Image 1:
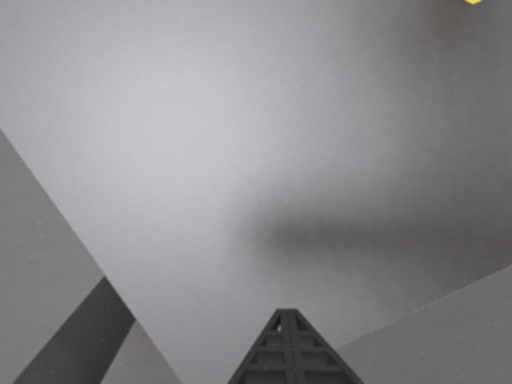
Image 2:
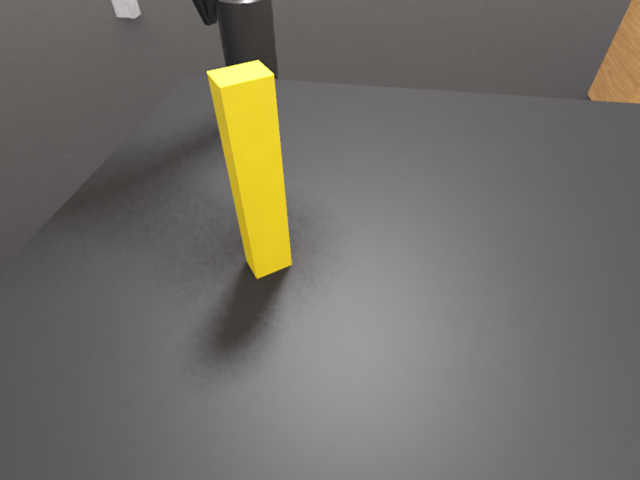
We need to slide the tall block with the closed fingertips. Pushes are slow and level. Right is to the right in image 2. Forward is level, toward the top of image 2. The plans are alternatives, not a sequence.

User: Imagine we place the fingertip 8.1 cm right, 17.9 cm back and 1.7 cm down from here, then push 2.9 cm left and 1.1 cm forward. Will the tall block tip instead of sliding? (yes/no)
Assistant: yes

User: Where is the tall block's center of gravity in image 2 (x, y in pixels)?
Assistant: (257, 186)

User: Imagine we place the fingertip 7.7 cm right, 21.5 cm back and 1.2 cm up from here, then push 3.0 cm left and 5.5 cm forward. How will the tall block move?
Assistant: It starts to tip over.

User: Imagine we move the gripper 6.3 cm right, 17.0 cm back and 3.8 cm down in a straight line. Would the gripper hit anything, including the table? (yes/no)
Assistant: yes
